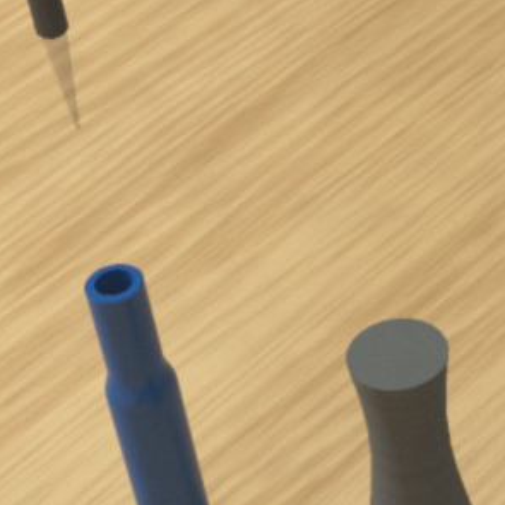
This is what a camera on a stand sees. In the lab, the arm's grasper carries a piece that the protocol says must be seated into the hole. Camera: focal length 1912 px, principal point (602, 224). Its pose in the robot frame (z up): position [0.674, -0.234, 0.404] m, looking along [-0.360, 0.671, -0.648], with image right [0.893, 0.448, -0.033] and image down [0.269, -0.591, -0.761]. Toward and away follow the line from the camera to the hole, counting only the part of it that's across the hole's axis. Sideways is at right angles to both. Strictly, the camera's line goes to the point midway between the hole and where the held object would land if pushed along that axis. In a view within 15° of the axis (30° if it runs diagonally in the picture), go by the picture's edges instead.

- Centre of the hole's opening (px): (113, 282)
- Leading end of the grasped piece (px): (77, 127)
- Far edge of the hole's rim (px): (110, 270)
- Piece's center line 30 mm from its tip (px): (49, 18)
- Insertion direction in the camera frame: [0.03, 0.76, 0.65]
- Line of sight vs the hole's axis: 50 degrees
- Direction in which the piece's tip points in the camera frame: [0.03, 0.76, 0.65]
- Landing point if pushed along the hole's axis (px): (118, 281)

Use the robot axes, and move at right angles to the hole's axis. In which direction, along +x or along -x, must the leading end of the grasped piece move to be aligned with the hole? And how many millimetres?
-x, 1.0 mm

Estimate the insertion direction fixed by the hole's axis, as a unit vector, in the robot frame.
[0.00, 0.00, -1.00]

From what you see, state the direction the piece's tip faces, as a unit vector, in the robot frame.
[0.00, 0.00, -1.00]

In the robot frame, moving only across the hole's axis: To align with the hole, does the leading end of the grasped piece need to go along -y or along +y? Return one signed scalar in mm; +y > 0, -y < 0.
-0.7
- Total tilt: 0 degrees
